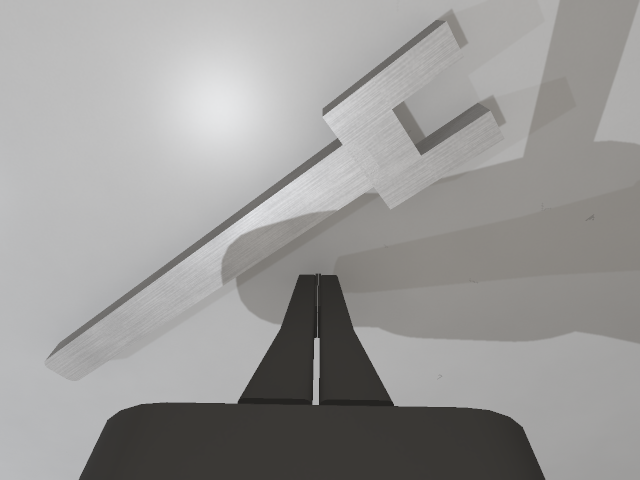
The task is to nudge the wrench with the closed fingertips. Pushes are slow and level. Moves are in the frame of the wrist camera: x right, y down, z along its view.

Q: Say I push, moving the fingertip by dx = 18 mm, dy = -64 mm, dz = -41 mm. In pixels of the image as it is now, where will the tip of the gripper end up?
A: (379, 89)

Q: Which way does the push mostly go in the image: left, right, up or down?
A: up

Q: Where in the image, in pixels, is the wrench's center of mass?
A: (236, 244)

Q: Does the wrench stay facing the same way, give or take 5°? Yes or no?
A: No

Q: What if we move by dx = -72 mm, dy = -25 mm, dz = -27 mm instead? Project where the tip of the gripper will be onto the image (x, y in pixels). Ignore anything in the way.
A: (98, 224)
